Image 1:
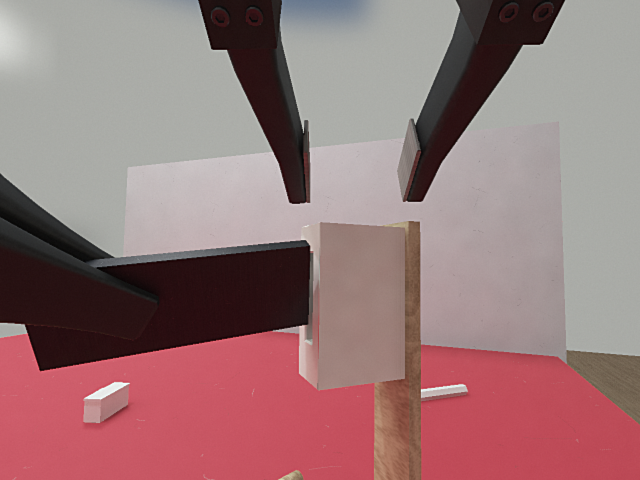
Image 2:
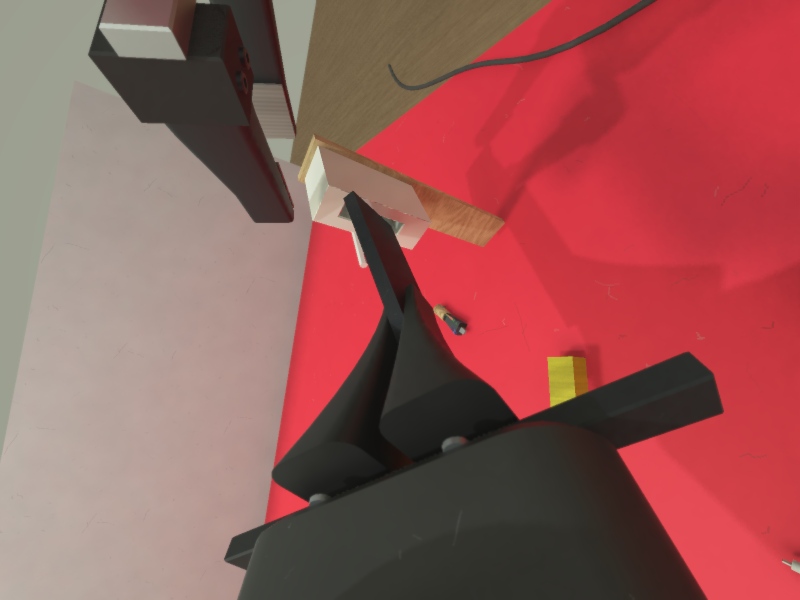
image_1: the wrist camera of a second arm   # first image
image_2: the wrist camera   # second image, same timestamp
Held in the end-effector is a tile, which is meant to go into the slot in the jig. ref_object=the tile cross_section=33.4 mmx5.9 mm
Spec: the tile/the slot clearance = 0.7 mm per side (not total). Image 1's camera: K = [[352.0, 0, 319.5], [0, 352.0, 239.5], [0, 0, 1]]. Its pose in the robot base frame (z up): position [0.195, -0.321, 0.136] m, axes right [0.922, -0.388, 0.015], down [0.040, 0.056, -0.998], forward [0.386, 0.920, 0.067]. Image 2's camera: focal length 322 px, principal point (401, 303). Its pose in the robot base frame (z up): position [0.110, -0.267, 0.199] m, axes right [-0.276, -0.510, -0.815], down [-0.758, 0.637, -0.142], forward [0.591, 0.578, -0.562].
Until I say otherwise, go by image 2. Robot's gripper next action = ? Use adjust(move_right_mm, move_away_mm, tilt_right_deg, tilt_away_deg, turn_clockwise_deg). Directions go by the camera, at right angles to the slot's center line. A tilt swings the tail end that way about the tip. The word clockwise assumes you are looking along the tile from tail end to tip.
adjust(0.6, 7.4, -2, -8, -24)
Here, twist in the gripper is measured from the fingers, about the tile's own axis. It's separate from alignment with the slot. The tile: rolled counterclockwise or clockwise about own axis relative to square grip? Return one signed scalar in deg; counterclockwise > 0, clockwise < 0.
-0.1
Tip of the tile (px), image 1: (307, 283)
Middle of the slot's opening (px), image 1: (308, 296)
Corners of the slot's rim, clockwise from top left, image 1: (306, 253), (313, 252), (311, 343), (304, 339)
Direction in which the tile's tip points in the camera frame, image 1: [0.94, -0.09, 0.32]
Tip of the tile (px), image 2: (368, 212)
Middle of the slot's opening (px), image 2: (372, 220)
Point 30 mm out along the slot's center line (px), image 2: (387, 259)
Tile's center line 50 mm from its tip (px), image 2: (402, 293)
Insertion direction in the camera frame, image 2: [-0.28, -0.76, 0.59]
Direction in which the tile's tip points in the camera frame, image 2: [-0.33, -0.82, 0.47]
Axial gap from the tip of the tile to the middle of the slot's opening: 2.6 mm
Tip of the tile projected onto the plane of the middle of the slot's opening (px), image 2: (367, 209)
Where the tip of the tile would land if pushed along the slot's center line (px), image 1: (313, 283)
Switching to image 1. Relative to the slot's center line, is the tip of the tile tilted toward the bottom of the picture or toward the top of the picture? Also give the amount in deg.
Up, 6.8°
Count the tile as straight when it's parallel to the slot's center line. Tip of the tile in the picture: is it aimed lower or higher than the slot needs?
higher
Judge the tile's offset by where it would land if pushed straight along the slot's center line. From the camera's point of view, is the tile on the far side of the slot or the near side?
The near side
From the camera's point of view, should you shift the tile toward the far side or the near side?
The far side
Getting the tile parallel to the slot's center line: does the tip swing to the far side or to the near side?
Far side
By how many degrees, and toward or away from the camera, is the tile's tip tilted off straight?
5.1 degrees, toward the camera.
